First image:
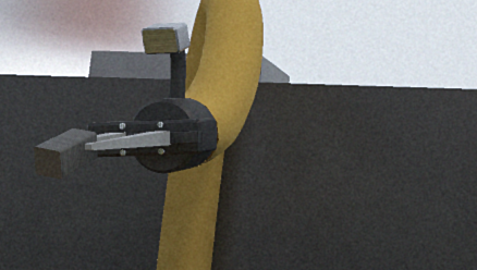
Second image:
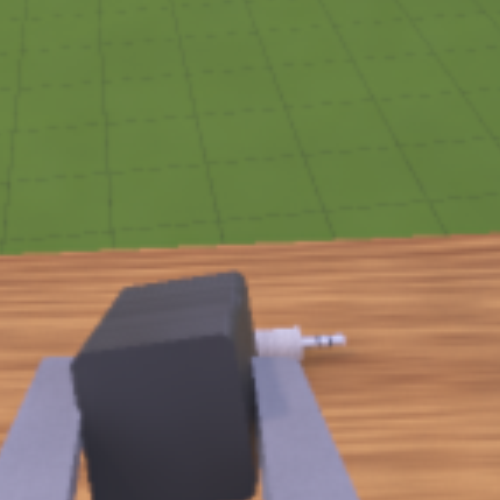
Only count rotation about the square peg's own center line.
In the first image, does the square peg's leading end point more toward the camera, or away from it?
Toward
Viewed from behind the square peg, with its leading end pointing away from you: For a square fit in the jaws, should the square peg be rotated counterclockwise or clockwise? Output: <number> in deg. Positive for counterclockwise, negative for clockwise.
-10
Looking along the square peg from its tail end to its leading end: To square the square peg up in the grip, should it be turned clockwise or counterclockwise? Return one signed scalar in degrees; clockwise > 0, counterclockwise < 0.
10
